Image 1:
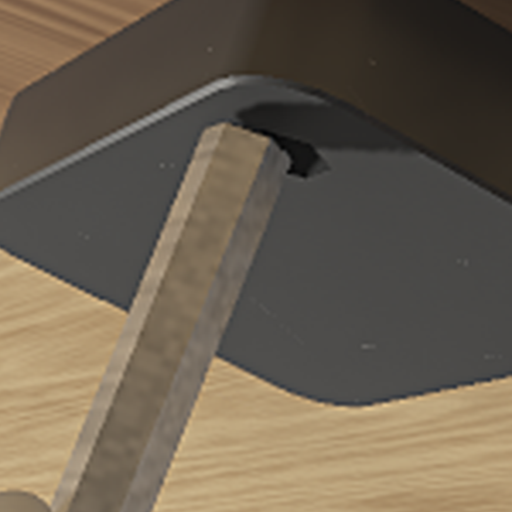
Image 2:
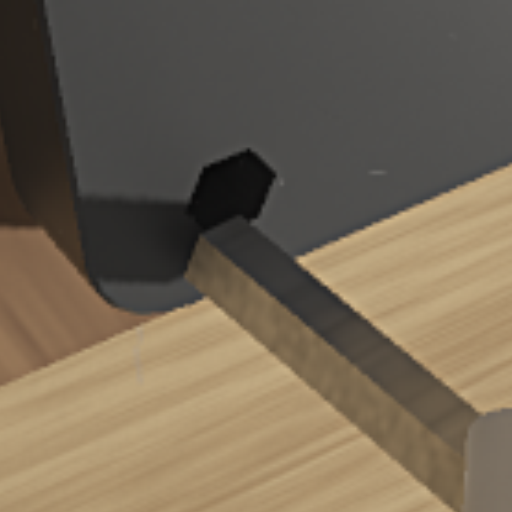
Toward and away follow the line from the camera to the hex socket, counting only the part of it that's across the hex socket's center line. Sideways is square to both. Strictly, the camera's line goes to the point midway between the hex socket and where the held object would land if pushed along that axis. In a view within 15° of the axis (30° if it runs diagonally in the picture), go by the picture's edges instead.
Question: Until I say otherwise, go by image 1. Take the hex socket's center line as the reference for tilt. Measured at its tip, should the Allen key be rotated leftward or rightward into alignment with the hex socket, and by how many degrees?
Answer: Leftward, 3°

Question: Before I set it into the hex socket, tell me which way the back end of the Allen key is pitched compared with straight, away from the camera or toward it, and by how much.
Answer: Away from the camera by 5°

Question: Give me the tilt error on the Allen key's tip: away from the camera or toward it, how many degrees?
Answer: Toward the camera, 5°

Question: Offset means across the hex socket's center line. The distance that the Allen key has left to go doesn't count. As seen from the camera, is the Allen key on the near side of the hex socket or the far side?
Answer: near

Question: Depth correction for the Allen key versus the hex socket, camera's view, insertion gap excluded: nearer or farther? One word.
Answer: farther

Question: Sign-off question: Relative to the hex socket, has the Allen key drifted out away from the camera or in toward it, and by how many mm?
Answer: In toward the camera, 3.8 mm

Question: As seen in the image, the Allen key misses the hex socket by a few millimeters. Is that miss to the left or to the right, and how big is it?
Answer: To the left, 3.1 mm
